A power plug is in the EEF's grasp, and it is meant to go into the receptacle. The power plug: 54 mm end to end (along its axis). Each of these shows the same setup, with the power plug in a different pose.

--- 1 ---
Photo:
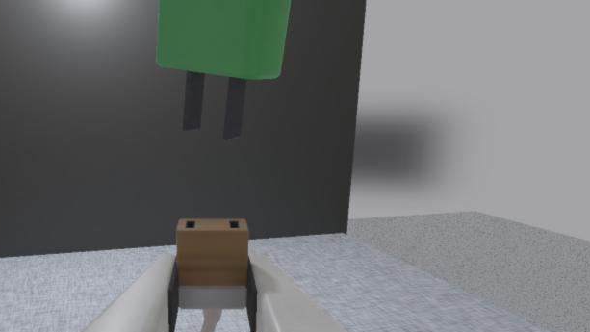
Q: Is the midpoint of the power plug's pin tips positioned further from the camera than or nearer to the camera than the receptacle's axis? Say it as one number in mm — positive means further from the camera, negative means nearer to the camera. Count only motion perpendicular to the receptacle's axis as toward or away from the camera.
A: -4
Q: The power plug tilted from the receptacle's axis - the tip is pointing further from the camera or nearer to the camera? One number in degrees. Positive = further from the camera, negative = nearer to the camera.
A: 5
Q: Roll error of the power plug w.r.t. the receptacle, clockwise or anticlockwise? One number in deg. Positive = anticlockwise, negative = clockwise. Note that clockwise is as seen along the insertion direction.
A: -33
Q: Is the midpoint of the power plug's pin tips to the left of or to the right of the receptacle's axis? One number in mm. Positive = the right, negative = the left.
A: 0
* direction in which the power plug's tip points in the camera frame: [-0.08, 0.91, 0.40]
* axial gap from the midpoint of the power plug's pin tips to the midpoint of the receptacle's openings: 26 mm

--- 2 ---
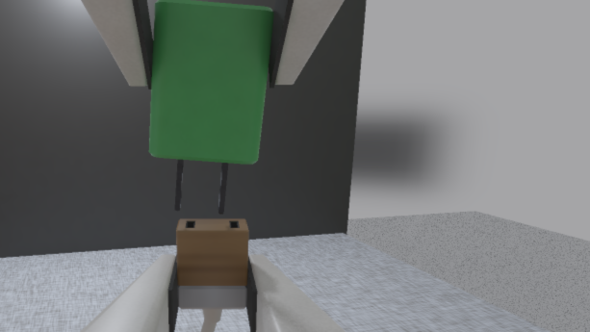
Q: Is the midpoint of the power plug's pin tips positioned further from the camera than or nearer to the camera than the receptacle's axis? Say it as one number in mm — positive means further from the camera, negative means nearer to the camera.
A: 3
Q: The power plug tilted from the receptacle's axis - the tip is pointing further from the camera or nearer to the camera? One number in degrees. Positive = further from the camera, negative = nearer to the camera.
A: 0
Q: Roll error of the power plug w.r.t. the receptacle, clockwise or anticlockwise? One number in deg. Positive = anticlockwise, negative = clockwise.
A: 1
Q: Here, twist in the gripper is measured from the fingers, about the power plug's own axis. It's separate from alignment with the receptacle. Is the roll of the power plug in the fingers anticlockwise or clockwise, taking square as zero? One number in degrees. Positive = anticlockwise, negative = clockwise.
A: 0
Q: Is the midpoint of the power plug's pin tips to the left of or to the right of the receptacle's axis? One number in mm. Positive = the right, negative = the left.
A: -4
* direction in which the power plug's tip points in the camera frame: [-0.07, 0.94, 0.32]
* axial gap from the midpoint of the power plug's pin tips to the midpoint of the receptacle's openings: 4 mm

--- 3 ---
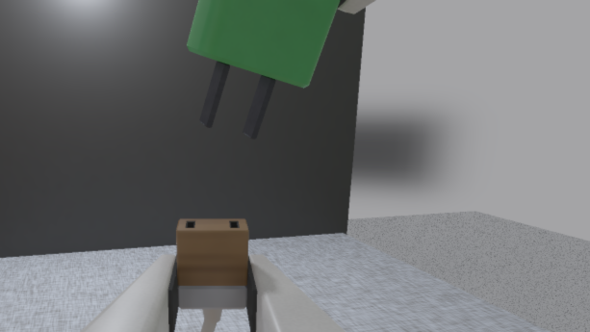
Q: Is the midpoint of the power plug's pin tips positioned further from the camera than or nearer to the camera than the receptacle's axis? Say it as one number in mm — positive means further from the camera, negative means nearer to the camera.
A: -6
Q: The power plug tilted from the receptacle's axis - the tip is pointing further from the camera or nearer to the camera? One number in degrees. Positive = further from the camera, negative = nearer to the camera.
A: 3
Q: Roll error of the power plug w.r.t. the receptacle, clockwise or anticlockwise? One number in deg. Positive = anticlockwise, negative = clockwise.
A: 19
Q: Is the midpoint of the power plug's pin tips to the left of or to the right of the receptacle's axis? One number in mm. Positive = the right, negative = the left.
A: 4
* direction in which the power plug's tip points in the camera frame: [-0.29, 0.89, 0.36]
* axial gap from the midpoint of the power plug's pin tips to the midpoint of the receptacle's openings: 27 mm

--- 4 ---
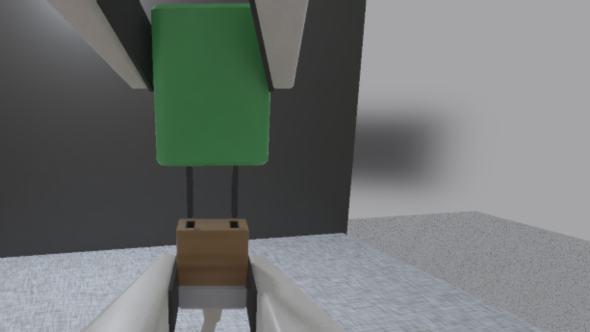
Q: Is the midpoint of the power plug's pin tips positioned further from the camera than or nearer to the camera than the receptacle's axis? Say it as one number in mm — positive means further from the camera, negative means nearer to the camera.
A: 0
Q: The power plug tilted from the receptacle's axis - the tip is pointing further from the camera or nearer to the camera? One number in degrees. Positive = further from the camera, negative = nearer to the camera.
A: 0
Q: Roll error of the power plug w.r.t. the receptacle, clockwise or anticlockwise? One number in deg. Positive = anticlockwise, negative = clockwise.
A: 0
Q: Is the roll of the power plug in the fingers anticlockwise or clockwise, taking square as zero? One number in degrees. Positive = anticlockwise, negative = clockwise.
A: 17
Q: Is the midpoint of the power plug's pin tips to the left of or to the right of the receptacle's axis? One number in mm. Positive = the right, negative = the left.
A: 0
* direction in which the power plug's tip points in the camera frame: [0.01, 0.95, 0.32]
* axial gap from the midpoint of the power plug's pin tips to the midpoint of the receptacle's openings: 3 mm

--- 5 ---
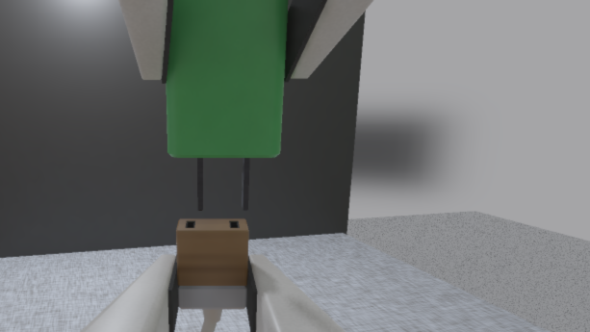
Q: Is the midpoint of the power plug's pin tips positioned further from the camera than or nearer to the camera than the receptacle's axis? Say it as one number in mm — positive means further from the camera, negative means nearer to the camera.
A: 0
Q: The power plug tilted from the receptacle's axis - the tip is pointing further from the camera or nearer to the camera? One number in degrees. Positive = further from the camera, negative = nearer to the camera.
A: 0
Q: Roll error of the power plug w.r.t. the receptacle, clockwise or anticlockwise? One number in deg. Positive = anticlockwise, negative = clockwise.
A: 0
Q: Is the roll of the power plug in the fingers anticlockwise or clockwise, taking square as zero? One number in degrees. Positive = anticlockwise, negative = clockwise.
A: -10
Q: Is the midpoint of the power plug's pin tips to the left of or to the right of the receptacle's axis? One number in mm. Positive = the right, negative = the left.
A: 3
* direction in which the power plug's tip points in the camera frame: [0.00, 0.94, 0.33]
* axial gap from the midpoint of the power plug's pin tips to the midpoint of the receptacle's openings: 5 mm
